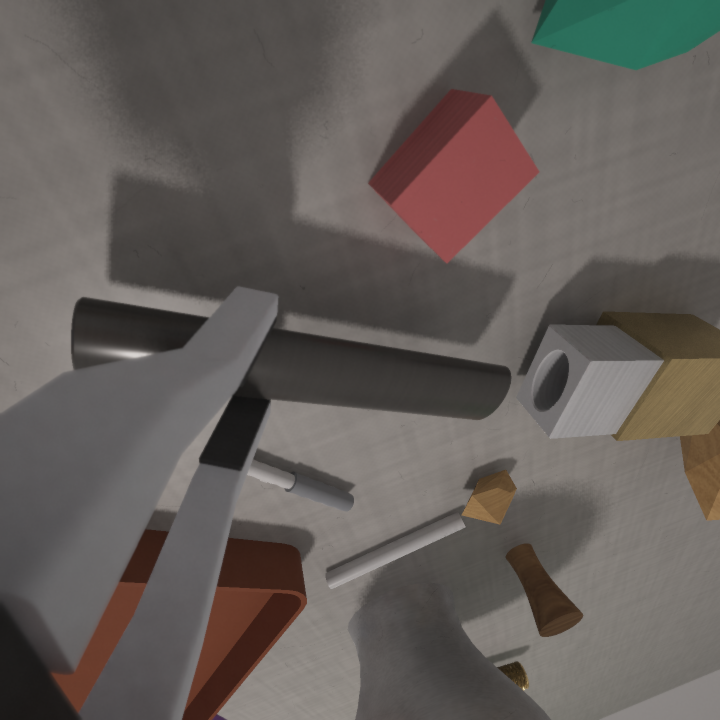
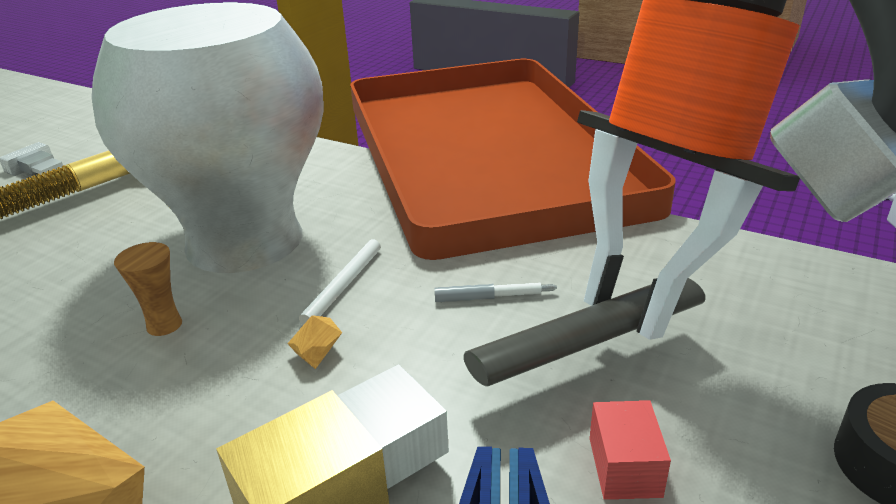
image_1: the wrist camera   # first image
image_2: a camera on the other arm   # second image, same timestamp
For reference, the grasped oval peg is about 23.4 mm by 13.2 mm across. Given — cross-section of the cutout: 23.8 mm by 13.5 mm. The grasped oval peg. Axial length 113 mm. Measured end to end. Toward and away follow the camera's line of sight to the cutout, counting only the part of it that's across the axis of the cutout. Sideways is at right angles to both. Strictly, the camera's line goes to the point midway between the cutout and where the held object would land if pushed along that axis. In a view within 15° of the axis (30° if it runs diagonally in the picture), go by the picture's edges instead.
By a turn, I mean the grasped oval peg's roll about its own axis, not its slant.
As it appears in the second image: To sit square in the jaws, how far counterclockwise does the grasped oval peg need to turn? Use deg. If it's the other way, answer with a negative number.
-11
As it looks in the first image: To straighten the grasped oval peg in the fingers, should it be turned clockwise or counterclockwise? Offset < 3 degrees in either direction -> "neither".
Counterclockwise
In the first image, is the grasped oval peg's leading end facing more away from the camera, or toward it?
Away
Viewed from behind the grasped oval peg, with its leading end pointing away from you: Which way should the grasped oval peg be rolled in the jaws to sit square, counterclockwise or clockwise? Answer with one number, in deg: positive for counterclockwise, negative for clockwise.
11
